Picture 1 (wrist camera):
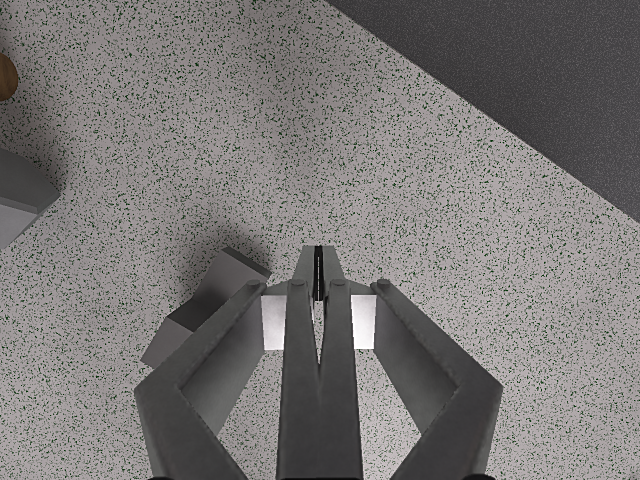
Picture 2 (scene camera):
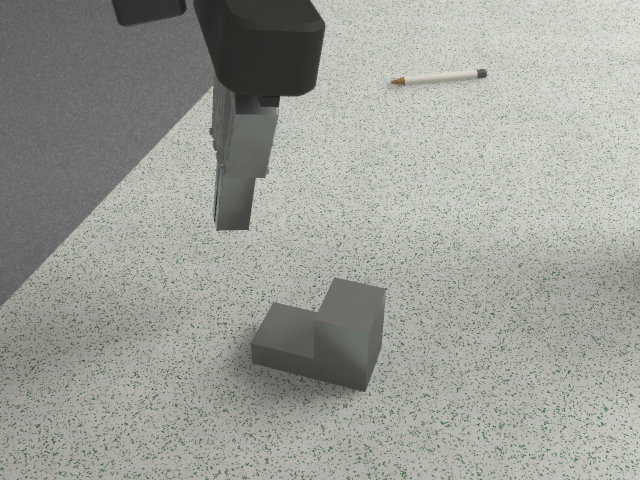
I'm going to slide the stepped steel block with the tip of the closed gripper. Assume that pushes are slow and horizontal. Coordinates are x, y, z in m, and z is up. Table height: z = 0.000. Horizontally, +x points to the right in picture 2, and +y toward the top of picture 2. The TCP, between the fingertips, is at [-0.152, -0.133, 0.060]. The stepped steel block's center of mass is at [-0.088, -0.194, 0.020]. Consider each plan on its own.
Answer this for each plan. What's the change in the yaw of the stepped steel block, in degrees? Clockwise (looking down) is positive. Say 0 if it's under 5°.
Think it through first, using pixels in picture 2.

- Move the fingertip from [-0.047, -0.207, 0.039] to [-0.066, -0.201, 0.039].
Center of mass: [331, 336]
Path: [403, 330] to [369, 322]
The line of the push goes through the center of mass.
That leaves almost no lever to turn it.
Answer: 0

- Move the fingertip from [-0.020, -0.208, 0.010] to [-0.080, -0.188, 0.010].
Center of mass: [331, 336]
Path: [444, 364] to [343, 340]
Looking along the push, its line passes 0.008 m right of the center of mass.
Pushing on the right turns it counterclockwise.
Answer: -32

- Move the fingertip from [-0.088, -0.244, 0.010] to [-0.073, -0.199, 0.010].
Center of mass: [331, 336]
Path: [331, 413] to [355, 354]
Looking along the push, its line passes 0.015 m right of the center of mass.
Pushing on the right turns it counterclockwise.
Answer: -54
